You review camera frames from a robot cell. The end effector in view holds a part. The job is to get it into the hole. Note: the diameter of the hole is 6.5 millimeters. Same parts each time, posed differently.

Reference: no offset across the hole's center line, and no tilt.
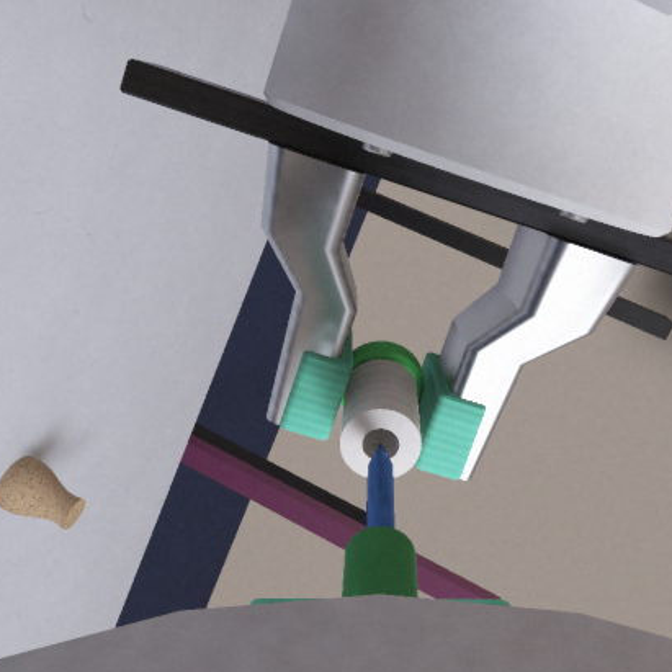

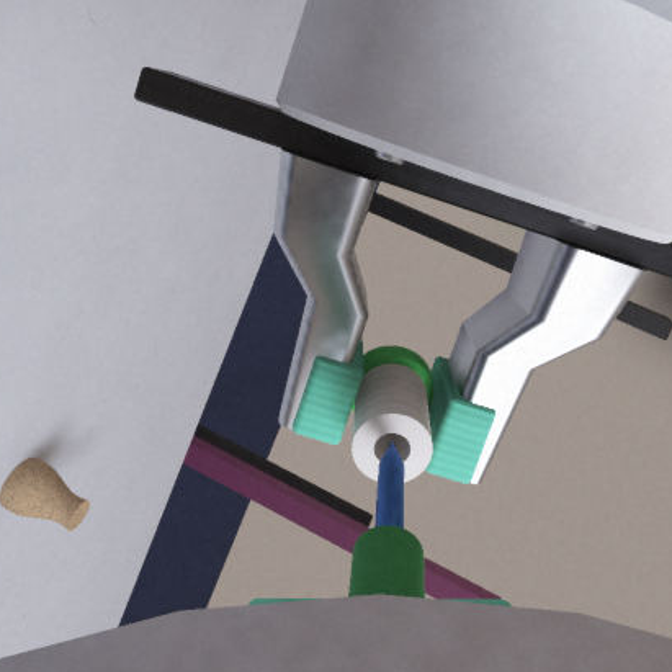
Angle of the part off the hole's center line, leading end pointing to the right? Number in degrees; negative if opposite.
2
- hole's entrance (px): (392, 449)
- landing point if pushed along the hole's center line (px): (392, 440)
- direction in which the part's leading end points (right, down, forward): [0.04, -0.30, 0.95]

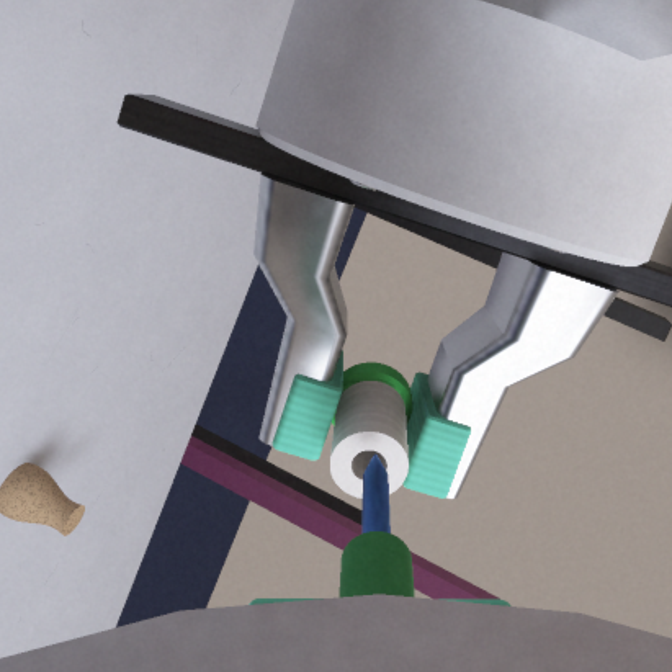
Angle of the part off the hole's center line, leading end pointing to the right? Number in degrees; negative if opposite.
-1
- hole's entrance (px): (369, 465)
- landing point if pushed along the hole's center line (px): (375, 445)
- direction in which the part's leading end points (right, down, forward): [-0.01, -0.26, 0.97]

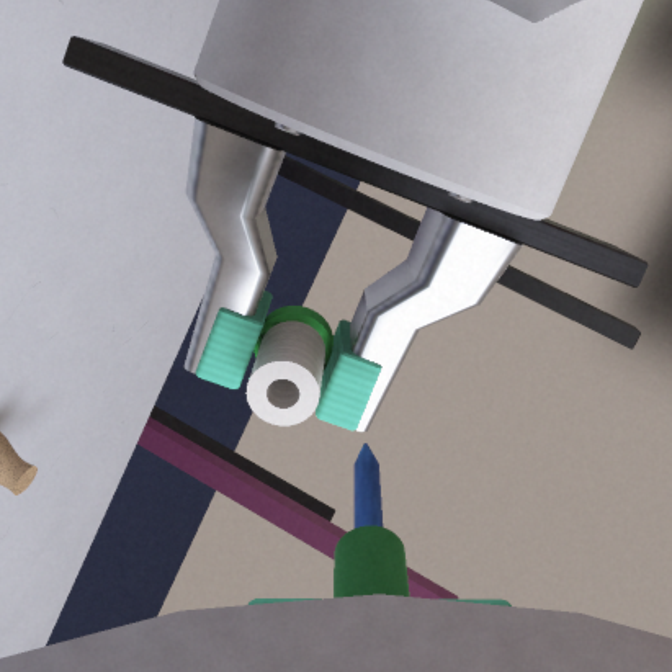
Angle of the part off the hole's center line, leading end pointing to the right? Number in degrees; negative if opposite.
-2
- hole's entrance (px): (283, 393)
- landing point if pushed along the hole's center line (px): (366, 395)
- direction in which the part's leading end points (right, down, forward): [-0.04, -0.30, 0.95]

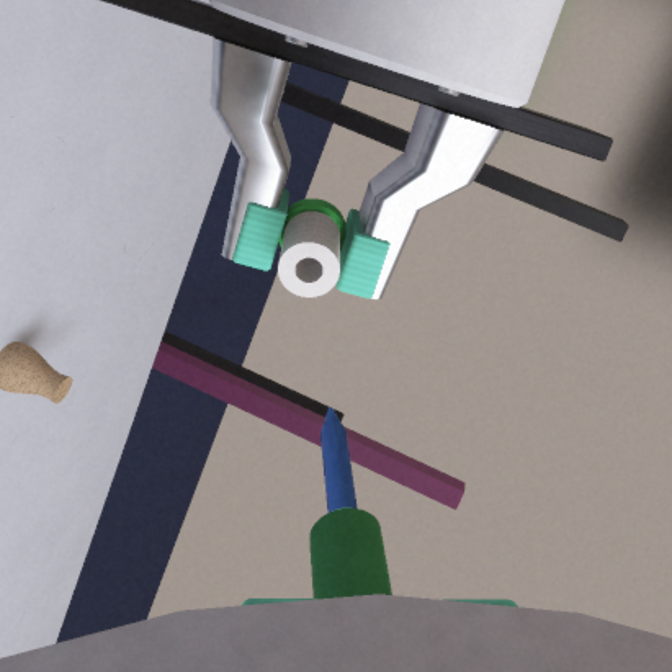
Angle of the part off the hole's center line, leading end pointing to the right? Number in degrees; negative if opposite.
-6
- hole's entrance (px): (308, 270)
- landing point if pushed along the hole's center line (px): (334, 272)
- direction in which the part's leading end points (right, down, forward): [-0.14, -0.43, 0.89]

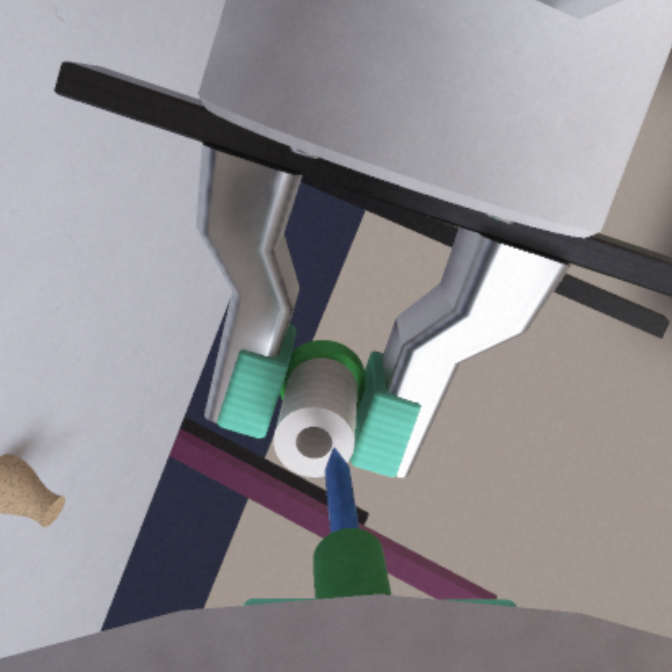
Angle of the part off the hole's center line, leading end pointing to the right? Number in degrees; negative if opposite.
-8
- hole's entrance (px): (313, 442)
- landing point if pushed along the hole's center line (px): (335, 442)
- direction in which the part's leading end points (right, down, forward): [-0.13, -0.28, 0.95]

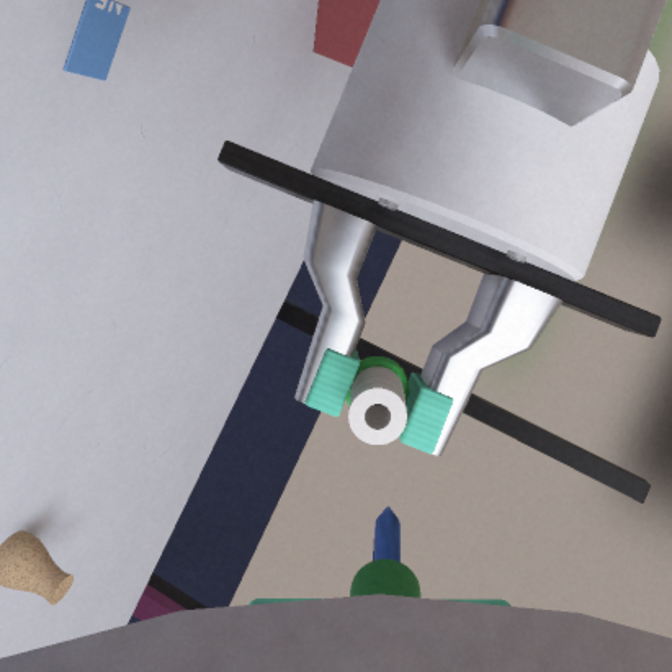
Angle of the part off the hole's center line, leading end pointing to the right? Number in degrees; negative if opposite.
2
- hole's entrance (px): (377, 416)
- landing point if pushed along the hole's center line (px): (384, 410)
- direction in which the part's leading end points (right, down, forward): [0.02, -0.07, 1.00]

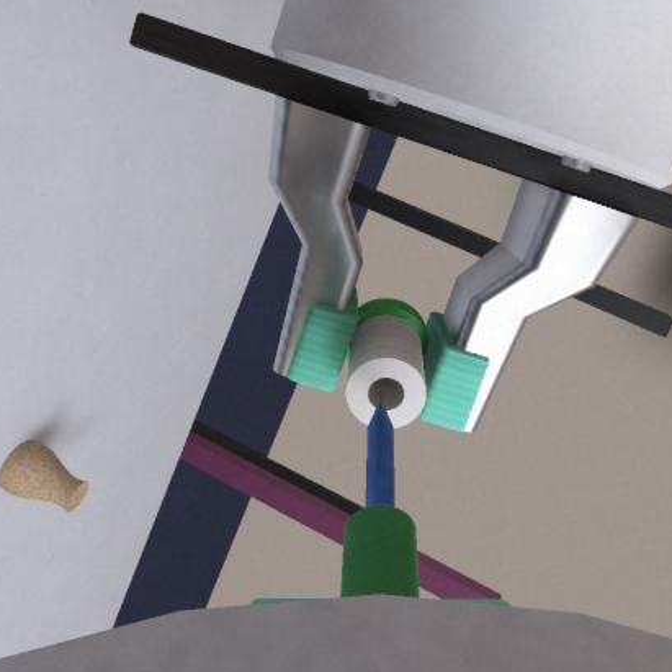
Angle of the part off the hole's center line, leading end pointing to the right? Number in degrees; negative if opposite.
0
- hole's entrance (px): (386, 394)
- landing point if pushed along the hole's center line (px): (380, 387)
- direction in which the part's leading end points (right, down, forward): [0.00, -0.45, 0.89]
